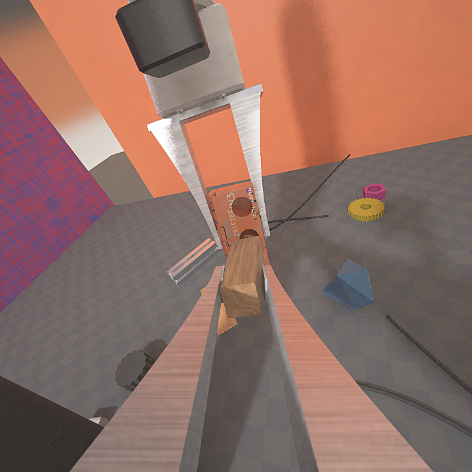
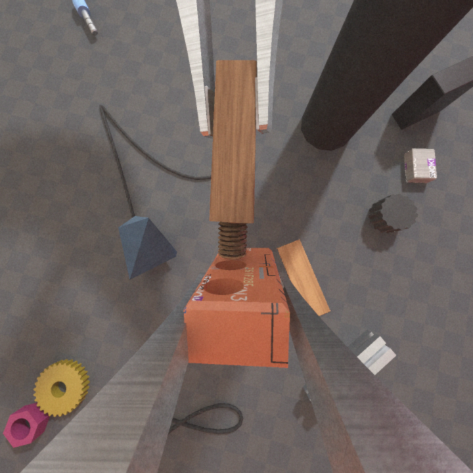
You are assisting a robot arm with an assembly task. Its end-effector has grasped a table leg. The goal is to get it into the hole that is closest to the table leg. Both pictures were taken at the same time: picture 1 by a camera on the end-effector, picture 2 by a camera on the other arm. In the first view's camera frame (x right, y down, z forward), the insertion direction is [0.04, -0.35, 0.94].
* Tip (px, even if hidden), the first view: (249, 243)
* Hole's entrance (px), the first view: (249, 238)
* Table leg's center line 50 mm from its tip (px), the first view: (245, 267)
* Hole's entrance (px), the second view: (230, 264)
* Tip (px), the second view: (232, 254)
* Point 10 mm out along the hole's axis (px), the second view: (230, 247)
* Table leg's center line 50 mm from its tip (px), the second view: (235, 159)
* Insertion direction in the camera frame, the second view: [0.01, 0.98, 0.19]
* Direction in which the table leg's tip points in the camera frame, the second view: [-0.03, 0.96, 0.27]
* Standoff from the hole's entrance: 5.2 mm
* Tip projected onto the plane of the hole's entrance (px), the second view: (232, 263)
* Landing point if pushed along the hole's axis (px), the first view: (249, 241)
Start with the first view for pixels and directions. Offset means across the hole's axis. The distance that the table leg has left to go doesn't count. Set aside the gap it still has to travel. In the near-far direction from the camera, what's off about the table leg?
It's too far from the camera.
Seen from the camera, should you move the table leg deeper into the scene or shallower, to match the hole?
Shallower
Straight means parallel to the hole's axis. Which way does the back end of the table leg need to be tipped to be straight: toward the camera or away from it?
The back end needs to be tipped away from the camera.
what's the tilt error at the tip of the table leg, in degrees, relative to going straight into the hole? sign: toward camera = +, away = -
-4.2°
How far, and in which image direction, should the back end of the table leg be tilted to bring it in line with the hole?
3.7° to the right
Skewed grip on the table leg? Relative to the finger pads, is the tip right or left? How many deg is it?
Right, 4.9°
